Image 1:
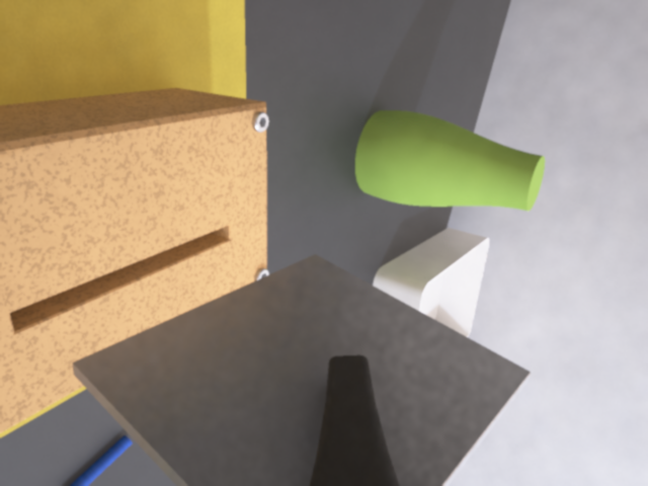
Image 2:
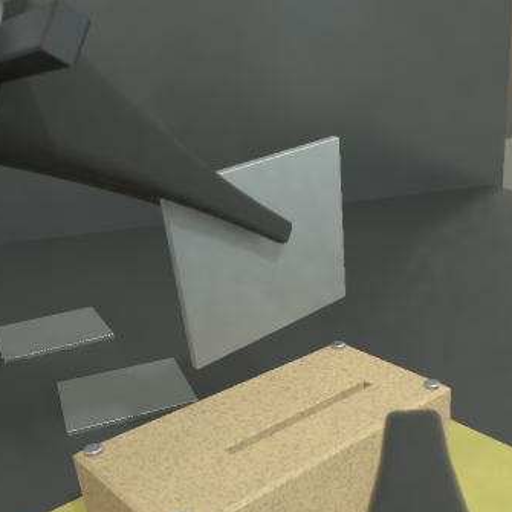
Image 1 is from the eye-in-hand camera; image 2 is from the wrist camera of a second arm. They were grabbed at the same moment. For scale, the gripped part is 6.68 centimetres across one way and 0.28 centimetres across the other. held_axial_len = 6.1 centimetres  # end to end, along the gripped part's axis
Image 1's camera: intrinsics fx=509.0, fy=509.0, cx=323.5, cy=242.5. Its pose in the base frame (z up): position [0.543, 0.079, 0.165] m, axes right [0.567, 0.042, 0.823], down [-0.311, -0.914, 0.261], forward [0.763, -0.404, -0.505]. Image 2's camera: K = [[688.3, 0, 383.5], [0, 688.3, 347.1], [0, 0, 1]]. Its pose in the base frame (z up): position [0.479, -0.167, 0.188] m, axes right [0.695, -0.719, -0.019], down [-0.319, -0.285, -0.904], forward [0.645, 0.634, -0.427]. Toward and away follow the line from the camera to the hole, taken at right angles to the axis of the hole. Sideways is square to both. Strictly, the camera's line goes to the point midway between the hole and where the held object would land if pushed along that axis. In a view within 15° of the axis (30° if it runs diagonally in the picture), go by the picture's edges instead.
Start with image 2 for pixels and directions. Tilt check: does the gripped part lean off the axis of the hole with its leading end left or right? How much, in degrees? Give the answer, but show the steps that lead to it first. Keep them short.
Leading end at (274, 328)
50 mm back along its center line: (260, 196)
If it were straight, that would be at (261, 189)
The difference has a component of 1.7 px left
At about 3.14 px/mm, that's 1.7 / 3.14 = 0.5 mm
Its rear end leans asin(0.5 / 50) = 1° that way, so its leading end points right
Answer: 1° right

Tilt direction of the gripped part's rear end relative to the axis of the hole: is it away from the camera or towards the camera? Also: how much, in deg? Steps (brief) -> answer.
If it were straight, the gripped part would be seen about 67° from end-on
It's seen about 58° from end-on
Its rear end leans 67 - 58 = 9° towards the camera, so its leading end points away from the camera
Answer: 9° towards
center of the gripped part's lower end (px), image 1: (217, 302)
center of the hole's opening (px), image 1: (141, 269)
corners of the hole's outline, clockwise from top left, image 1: (10, 313), (229, 225), (230, 239), (15, 332)
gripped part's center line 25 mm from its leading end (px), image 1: (296, 358)
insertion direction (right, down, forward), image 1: [-0.82, -0.26, 0.50]
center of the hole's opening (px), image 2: (303, 413)
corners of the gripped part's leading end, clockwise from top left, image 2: (192, 366), (340, 294), (345, 296), (197, 370)
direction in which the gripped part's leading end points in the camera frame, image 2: [0.00, 0.83, 0.56]
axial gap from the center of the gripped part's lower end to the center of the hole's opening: 35.6 mm
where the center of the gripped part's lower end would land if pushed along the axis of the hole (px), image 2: (283, 414)
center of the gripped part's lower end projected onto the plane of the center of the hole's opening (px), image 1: (121, 258)

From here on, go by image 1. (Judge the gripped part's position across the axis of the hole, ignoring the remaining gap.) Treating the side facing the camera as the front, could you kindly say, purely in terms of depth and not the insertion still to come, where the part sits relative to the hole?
In front of it

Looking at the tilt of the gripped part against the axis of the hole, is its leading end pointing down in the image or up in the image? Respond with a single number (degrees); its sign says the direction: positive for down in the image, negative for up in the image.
-9

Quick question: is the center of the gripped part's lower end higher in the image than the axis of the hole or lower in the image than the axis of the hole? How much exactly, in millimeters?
0.3 mm higher

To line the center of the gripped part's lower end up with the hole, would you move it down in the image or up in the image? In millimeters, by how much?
0.3 mm down
